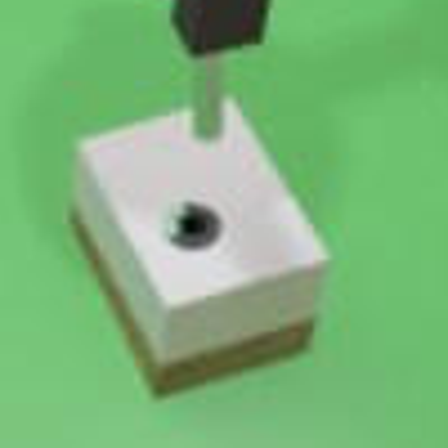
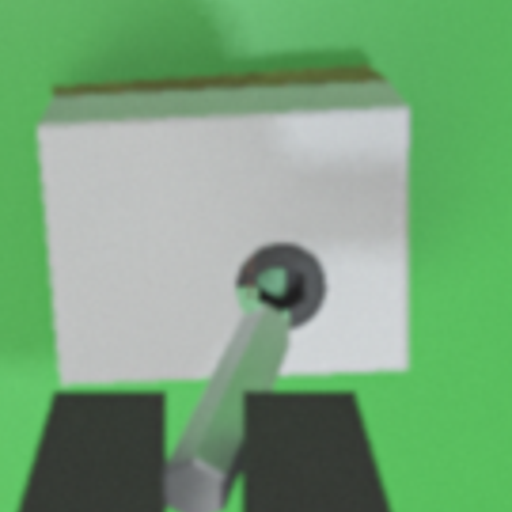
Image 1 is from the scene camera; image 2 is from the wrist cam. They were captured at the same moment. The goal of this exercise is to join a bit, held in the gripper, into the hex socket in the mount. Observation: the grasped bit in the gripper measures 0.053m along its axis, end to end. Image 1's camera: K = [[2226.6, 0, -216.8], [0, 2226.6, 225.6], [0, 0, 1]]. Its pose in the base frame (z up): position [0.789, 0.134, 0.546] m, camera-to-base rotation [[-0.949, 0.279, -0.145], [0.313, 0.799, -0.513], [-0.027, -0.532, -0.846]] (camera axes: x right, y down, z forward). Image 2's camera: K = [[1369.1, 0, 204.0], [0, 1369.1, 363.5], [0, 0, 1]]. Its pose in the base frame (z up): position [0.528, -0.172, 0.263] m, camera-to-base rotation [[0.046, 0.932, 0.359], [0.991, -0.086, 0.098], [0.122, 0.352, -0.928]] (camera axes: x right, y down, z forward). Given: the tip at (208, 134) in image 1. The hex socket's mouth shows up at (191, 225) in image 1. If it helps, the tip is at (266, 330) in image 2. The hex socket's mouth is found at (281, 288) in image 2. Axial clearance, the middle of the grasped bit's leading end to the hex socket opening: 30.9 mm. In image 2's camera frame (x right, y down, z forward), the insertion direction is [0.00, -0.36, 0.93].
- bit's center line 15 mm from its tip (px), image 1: (207, 88)
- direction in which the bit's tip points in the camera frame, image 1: [0.13, 0.76, 0.64]
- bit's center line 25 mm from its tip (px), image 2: (236, 395)
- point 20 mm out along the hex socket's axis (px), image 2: (288, 328)
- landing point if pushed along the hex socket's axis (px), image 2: (258, 269)
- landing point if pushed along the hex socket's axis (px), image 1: (198, 210)
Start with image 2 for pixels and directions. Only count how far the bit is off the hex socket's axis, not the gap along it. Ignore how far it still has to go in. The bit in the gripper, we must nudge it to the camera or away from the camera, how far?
Away from the camera, 4 mm.
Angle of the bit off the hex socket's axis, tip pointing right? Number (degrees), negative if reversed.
11
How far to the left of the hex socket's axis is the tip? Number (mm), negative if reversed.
3
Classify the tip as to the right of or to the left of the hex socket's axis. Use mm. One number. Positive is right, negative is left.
-3
